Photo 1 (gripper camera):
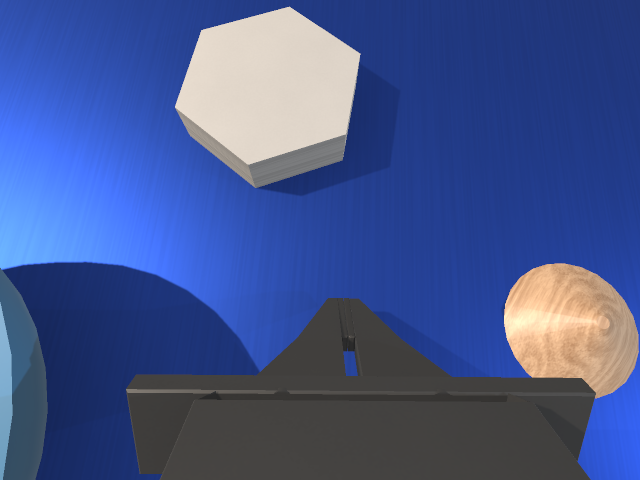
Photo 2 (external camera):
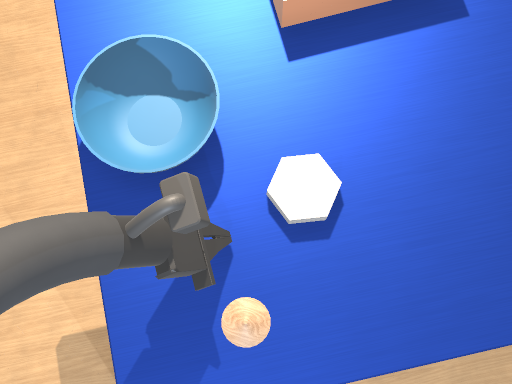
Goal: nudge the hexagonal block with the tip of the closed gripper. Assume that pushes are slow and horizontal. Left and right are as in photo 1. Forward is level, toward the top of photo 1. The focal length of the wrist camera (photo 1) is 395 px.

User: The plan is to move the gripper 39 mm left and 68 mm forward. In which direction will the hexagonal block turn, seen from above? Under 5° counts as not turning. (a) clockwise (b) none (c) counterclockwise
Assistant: a

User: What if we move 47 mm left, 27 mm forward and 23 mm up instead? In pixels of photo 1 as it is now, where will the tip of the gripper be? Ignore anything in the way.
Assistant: (207, 213)

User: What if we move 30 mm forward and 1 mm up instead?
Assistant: (341, 228)

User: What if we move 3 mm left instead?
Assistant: (333, 304)

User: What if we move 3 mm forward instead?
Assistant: (342, 297)
